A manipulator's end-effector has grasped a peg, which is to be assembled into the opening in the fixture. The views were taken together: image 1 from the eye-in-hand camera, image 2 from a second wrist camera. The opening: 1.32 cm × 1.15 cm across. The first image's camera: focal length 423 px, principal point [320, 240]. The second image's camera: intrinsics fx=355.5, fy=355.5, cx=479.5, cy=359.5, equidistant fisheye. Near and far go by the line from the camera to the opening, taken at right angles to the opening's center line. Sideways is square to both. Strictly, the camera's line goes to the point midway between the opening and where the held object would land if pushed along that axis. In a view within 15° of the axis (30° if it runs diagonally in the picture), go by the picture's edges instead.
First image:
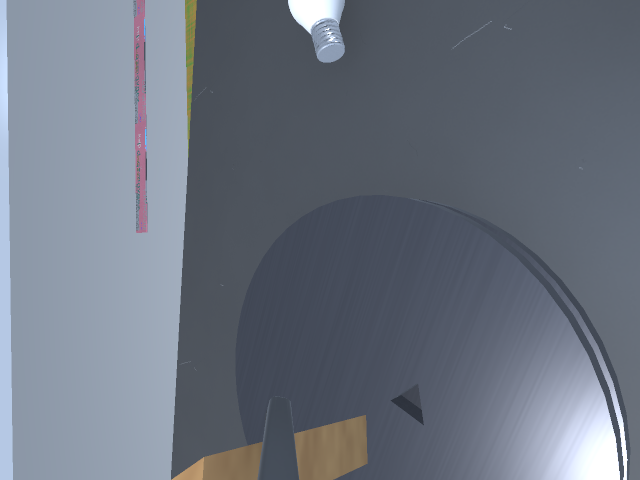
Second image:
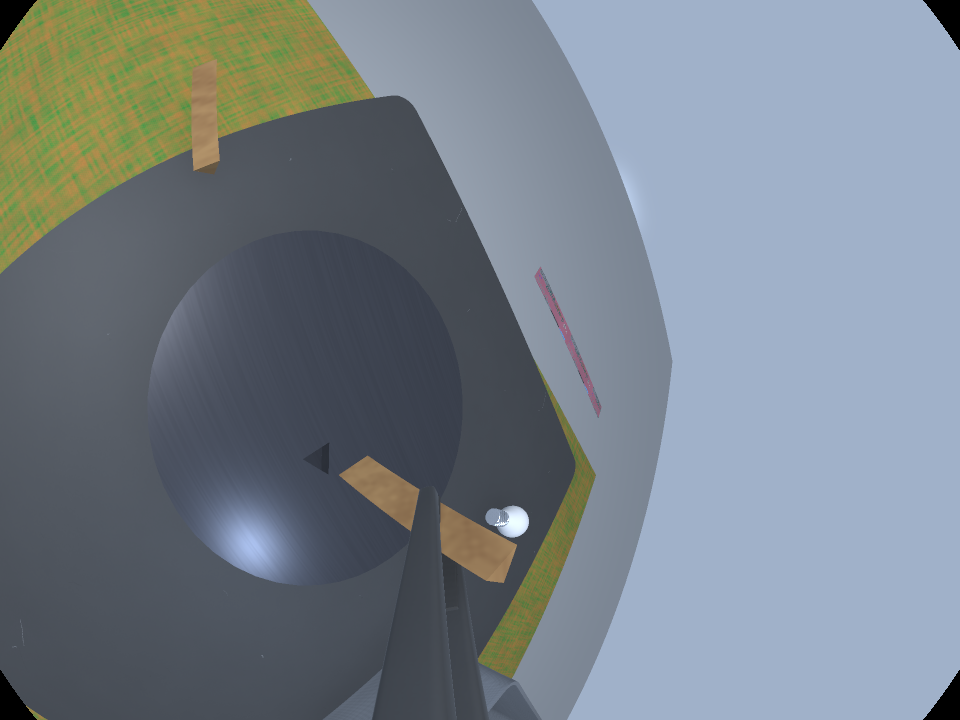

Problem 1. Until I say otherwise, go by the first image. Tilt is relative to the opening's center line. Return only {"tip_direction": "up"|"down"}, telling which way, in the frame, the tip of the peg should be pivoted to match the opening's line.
{"tip_direction": "up"}
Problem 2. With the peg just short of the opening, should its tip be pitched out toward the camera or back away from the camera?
Out toward the camera
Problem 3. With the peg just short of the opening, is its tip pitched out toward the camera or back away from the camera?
Back away from the camera
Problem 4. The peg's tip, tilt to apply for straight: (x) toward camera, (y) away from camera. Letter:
x
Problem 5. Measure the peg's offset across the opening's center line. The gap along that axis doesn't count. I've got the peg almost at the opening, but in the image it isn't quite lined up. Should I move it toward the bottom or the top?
top
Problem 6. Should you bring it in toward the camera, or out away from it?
In toward the camera
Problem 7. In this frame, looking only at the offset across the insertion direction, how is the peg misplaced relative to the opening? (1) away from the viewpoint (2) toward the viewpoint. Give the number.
1
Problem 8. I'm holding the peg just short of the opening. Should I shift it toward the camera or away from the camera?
I should shift it toward the camera.
